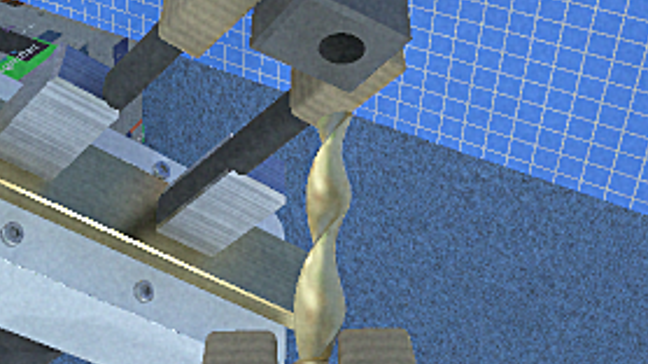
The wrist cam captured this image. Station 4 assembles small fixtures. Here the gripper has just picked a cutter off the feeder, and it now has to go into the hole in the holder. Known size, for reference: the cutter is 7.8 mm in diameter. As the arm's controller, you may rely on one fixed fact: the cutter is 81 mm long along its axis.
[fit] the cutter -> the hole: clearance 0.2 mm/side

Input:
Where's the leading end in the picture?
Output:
x=334, y=119

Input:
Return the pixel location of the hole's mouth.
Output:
x=341, y=48

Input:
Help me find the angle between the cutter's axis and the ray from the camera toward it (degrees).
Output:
50.5°

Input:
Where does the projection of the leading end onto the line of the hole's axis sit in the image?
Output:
x=342, y=55

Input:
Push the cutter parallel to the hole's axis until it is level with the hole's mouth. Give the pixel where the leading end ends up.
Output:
x=334, y=112

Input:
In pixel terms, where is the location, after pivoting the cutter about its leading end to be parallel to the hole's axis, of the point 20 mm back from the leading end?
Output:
x=336, y=219

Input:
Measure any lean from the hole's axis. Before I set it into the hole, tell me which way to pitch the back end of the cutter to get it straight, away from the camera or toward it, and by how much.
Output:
Away from the camera by 3.5°

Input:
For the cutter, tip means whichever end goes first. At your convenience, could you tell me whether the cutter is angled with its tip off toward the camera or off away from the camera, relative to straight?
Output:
Away

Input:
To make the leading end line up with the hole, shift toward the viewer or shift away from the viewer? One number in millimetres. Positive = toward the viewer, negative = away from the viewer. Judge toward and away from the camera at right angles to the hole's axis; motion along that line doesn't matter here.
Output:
17.9

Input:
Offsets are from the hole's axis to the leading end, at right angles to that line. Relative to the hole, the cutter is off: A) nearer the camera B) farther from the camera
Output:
B

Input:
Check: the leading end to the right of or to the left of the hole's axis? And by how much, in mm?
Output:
Left, 1.5 mm

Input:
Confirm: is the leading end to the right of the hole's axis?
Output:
No

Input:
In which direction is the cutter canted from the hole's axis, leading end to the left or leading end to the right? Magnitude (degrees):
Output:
Right, 4.2°

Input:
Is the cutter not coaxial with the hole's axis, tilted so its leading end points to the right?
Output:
Yes
